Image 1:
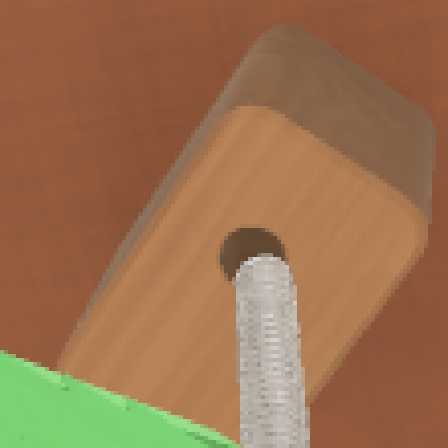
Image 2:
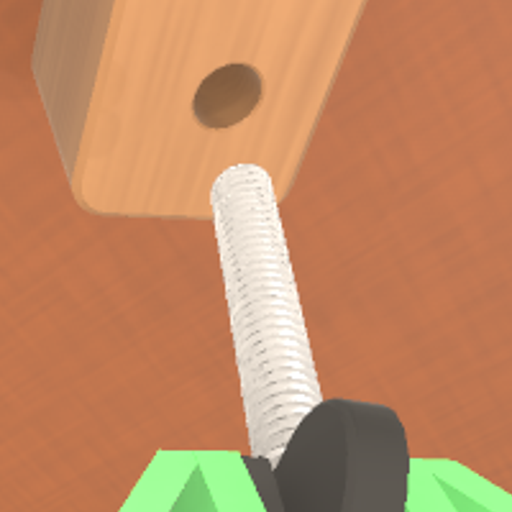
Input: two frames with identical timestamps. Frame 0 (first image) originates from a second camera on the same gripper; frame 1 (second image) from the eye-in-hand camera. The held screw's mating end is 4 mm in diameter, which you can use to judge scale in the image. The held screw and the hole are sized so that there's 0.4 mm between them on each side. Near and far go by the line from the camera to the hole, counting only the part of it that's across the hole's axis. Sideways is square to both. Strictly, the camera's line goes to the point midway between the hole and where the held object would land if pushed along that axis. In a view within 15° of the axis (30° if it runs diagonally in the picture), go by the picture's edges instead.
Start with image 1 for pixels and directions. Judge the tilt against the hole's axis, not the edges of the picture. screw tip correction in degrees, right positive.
9
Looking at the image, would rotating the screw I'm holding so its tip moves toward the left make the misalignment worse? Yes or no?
Yes
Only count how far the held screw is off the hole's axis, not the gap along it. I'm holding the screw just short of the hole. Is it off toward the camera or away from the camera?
It's off toward the camera.
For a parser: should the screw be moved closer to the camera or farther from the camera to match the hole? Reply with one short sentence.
It should be moved farther from the camera.
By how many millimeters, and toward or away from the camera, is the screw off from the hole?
2.4 mm toward the camera.
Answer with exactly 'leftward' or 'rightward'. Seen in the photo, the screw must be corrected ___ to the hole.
leftward
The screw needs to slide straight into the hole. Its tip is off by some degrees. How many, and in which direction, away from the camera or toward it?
2 degrees, toward the camera.
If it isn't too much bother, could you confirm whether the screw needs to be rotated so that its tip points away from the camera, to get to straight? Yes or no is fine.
Yes
